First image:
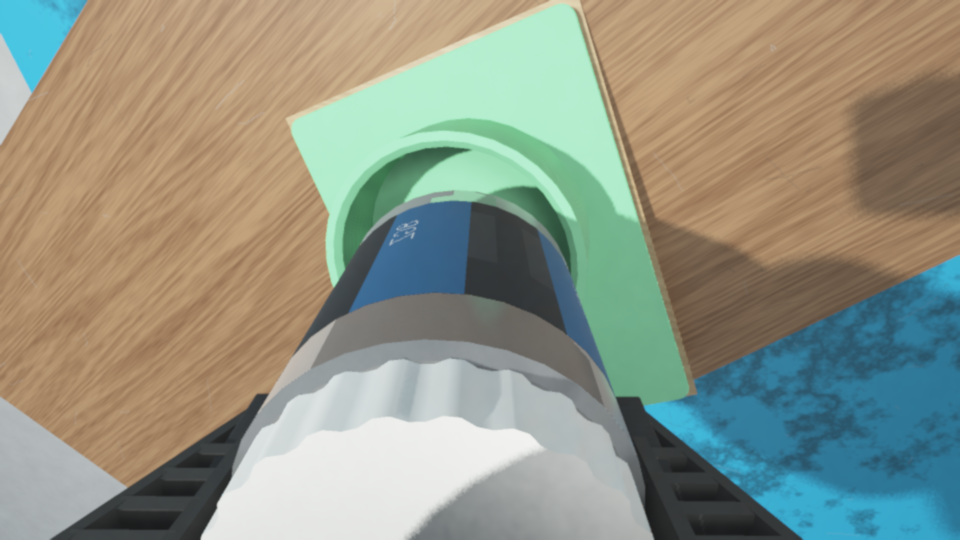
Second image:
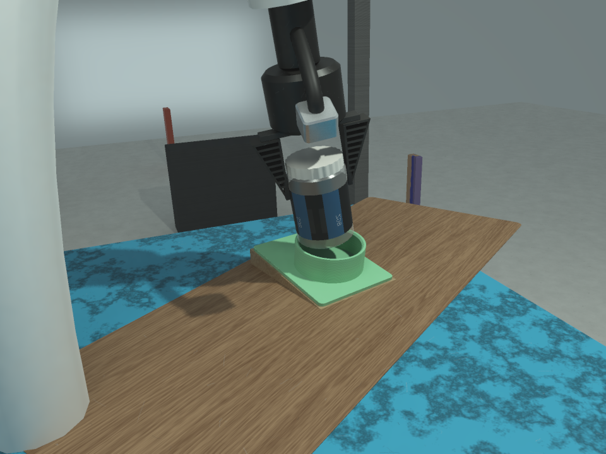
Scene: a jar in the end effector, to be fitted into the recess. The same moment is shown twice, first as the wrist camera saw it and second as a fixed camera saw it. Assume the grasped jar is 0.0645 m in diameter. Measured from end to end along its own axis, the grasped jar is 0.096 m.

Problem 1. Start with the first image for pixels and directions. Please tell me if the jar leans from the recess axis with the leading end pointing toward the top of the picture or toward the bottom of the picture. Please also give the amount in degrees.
1° up
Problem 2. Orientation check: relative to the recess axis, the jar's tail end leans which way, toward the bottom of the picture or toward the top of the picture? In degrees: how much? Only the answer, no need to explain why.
1° down
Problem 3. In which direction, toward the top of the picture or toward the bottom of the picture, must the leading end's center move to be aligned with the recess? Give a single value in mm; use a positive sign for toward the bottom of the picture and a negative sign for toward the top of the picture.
-6
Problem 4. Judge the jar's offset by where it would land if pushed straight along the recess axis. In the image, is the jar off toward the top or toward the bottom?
Bottom
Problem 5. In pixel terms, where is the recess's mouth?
(450, 268)
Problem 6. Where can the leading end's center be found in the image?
(459, 295)
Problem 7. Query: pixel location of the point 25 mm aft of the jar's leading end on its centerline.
(455, 338)
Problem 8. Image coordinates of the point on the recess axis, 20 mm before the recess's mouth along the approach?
(431, 295)
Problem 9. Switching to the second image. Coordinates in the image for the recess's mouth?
(330, 241)
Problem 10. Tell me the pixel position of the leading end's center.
(325, 234)
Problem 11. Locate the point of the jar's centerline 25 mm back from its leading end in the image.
(322, 215)
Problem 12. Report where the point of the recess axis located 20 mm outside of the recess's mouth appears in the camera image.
(331, 226)
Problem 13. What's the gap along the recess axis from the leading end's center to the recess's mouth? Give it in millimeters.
6 mm
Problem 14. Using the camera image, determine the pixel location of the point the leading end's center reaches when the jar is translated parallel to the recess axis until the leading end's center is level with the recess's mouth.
(325, 239)
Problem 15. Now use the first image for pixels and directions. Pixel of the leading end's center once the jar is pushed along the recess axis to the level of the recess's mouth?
(464, 287)
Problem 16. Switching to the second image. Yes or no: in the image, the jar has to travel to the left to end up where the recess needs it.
No
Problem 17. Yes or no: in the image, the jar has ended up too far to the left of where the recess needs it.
Yes
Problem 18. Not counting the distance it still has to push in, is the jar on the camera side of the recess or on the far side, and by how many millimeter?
On the far side, 4 mm.
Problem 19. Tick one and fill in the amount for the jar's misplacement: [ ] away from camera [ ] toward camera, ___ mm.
Away from camera, 4 mm
